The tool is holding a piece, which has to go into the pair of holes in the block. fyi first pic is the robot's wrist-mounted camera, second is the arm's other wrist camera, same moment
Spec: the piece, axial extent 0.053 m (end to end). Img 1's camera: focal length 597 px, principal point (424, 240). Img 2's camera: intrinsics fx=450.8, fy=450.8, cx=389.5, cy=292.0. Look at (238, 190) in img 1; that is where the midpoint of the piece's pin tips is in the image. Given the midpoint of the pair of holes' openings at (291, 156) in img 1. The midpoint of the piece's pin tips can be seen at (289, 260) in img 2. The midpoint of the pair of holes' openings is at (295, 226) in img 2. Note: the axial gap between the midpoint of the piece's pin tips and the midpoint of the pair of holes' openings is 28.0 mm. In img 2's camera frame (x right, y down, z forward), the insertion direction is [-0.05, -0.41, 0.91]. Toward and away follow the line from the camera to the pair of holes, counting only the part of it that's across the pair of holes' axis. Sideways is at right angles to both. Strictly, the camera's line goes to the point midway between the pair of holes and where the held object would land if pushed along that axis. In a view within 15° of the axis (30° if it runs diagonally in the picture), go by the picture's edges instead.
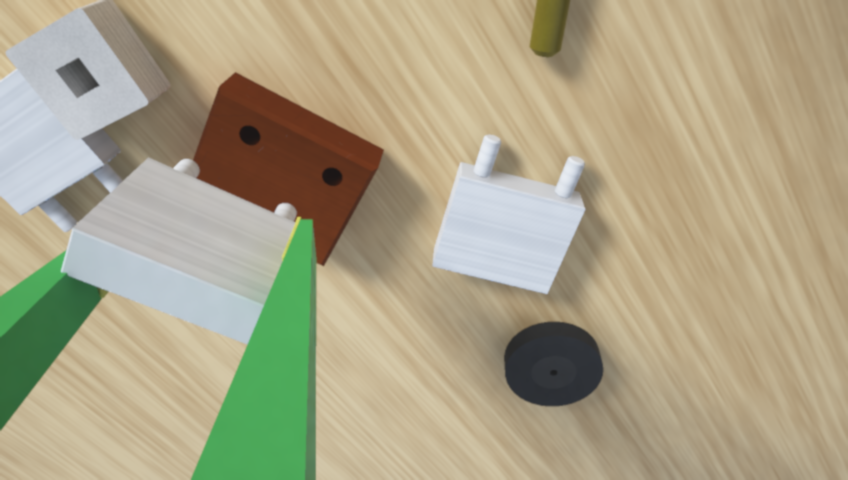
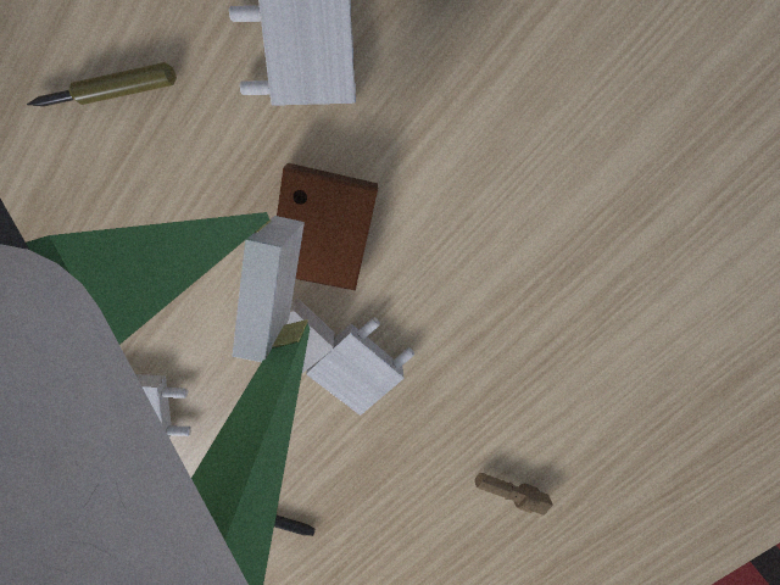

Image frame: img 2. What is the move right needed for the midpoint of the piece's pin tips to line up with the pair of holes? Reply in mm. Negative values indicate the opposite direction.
-4.4
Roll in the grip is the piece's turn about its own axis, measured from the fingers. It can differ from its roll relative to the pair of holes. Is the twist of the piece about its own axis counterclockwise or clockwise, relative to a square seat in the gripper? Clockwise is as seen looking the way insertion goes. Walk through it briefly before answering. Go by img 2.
Across its leading end, its midline runs from (283, 259) to (295, 261)
Square in the fingers, that would run from (283, 261) to (295, 258)
So it's rolled about 28° clockwise
Answer: Clockwise
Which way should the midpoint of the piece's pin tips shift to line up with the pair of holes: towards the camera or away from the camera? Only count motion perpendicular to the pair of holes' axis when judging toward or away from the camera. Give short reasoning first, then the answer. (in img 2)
Img 2: leading end at (289, 260), pair of holes at (295, 226)
Img 1: leading end at (238, 190), pair of holes at (291, 156)
Let g be the gap along the axis, d the offset away from img 2's camera, and s the offset to the right in img 2
s ≈ 4.4 mm
In img 2 it looks 15.0 mm out along the axis: 0.31 g + 0.95 d - 0.03 s = 15.0
In img 1 it looks 16.5 mm out along the axis: 0.49 g - 0.14 d + 0.86 s = 16.5
Solving: g = 27.9 mm, d = 6.8 mm
Answer: Towards
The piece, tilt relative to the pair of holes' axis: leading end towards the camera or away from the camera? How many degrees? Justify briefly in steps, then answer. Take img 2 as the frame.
If it were straight, the piece would be seen about 22° from end-on
It's seen about 21° from end-on
Its rear end leans 22 - 21 = 1° towards the camera, so its leading end points away from the camera
Answer: Away, 1°
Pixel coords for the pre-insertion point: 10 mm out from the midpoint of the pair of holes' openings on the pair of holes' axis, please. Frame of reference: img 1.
(283, 169)
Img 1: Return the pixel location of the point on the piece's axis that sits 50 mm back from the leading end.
(177, 286)
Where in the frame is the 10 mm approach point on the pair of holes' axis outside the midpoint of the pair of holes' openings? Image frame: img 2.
(292, 231)
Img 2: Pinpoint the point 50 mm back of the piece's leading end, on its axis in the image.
(257, 301)
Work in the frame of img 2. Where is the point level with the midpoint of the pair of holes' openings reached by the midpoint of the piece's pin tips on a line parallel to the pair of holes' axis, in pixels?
(298, 241)
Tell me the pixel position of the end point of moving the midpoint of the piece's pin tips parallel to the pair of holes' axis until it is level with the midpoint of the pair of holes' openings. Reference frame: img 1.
(267, 151)
